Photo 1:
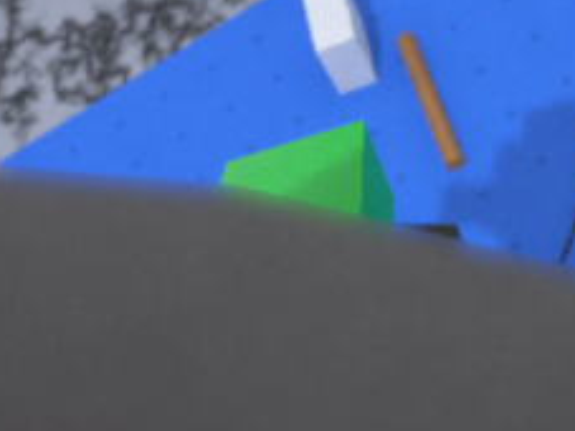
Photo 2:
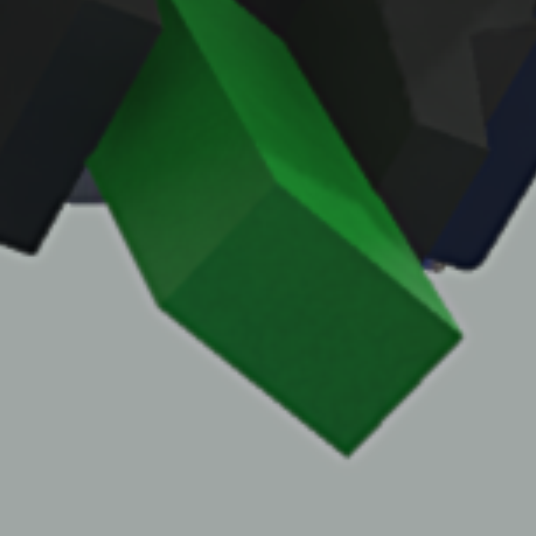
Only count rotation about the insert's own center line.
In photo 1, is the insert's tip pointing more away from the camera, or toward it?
Away
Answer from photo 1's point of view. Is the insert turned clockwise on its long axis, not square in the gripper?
No
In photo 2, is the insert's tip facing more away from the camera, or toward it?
Toward
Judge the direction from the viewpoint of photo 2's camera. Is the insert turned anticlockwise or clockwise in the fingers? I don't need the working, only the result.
Clockwise
